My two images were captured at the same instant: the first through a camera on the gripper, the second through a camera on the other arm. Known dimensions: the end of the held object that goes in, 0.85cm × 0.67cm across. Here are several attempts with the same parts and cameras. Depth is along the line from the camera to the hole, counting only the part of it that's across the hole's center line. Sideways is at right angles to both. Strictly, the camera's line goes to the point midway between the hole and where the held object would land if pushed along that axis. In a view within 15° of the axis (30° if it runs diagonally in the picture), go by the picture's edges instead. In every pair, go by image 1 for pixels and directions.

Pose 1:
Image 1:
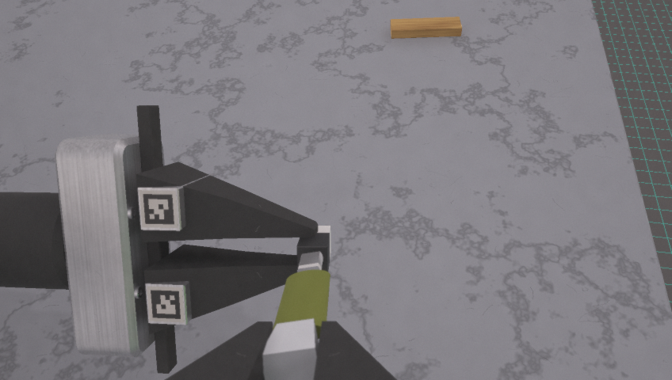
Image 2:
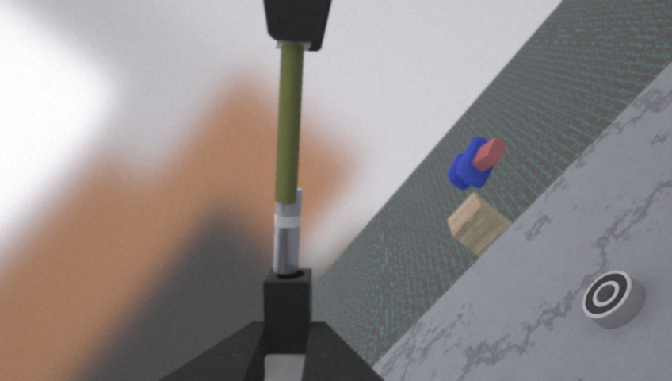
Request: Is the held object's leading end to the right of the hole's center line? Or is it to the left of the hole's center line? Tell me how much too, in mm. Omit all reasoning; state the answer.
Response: 0.4 mm left
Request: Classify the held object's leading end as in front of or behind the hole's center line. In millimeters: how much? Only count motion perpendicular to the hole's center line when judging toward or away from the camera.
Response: 1.6 mm in front
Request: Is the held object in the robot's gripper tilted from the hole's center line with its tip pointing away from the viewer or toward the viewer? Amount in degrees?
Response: 3° toward
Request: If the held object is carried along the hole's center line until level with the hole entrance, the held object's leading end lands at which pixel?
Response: x=312, y=257

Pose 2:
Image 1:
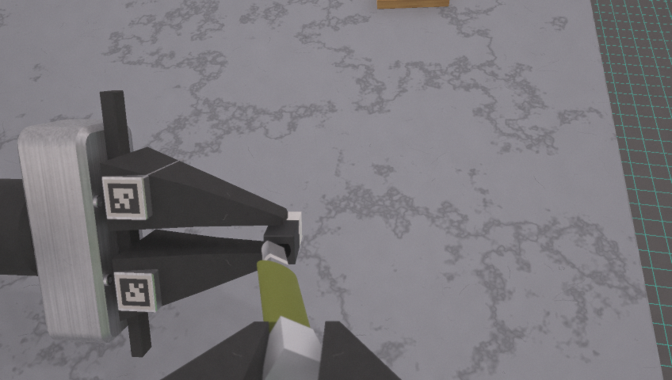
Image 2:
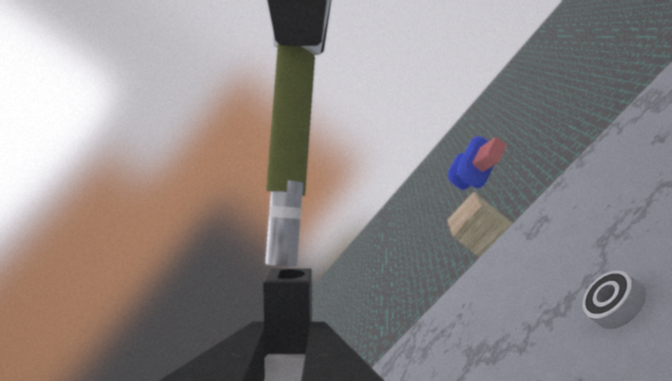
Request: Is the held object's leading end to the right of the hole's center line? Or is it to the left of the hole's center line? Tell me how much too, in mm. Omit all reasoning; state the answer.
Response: 2.5 mm left
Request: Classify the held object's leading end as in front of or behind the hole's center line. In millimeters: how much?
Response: 0.8 mm in front
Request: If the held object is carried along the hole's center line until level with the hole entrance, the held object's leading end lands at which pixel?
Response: x=273, y=246

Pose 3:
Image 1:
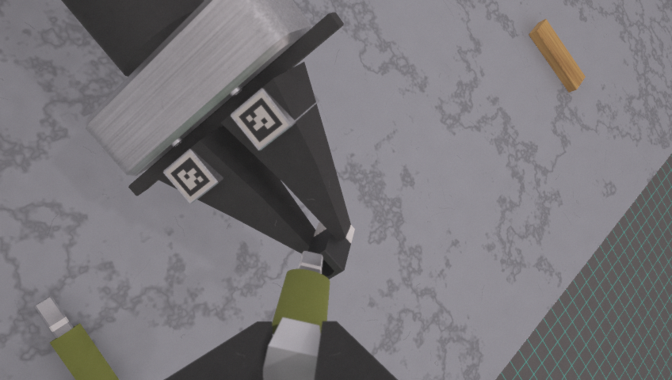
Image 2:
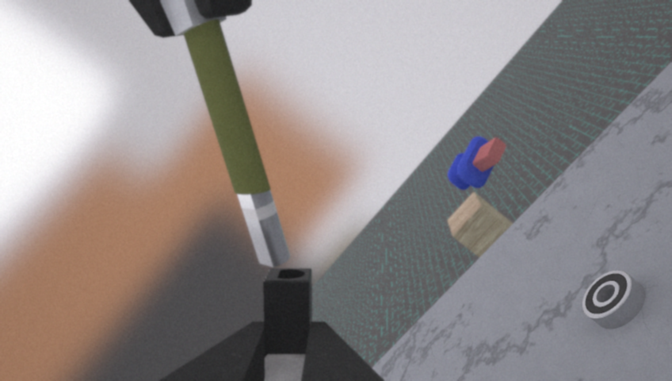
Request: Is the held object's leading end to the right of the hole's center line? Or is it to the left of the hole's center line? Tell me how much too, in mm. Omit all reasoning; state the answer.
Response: 5.5 mm left
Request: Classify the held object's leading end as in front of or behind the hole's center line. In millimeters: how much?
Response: 6.9 mm in front
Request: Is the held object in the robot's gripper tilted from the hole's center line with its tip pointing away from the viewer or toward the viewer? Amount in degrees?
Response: 15° away
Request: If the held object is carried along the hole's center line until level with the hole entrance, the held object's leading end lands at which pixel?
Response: x=314, y=249

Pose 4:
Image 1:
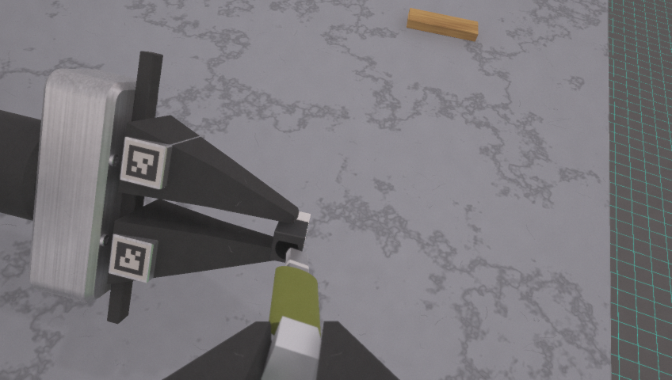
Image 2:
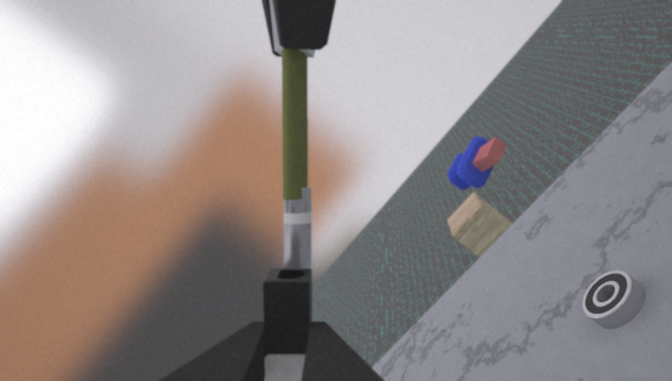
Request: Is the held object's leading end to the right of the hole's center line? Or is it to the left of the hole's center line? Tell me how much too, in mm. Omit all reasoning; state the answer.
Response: 4.6 mm right
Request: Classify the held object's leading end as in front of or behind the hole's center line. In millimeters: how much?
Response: 1.3 mm behind
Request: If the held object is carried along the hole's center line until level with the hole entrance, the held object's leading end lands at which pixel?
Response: x=297, y=255

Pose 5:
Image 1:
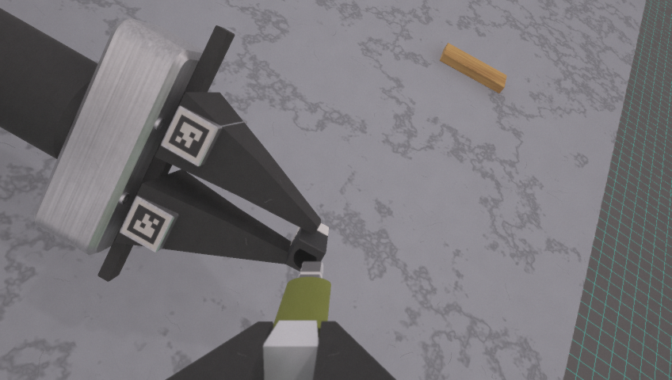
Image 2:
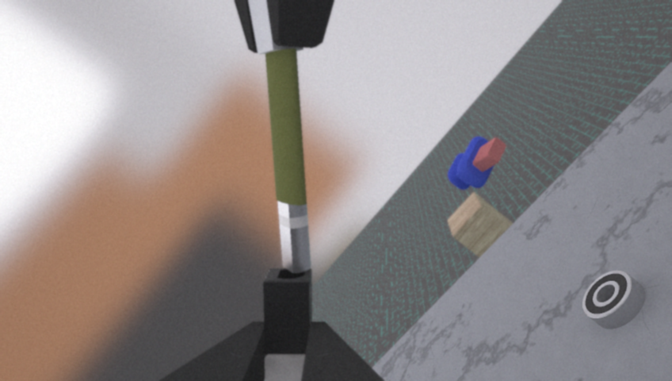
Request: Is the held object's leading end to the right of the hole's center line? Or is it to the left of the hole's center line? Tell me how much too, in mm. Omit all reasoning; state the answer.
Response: 3.6 mm right
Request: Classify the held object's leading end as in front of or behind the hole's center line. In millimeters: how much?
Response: 2.9 mm behind
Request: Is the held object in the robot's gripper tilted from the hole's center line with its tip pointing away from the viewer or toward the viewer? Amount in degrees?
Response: 4° away
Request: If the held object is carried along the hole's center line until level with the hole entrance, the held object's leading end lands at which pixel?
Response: x=312, y=267

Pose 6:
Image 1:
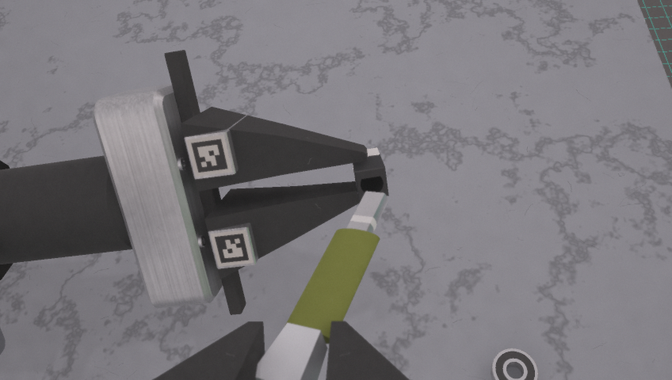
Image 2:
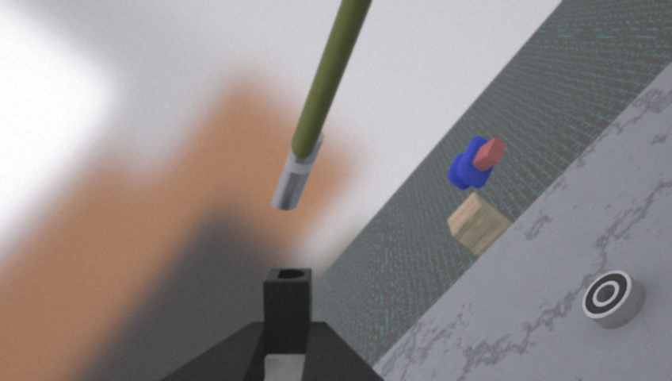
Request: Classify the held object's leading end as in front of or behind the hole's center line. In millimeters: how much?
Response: 1.4 mm in front
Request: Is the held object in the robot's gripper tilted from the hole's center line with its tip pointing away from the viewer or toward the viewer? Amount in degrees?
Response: 19° toward
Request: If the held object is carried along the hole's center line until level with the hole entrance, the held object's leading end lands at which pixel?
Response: x=371, y=180
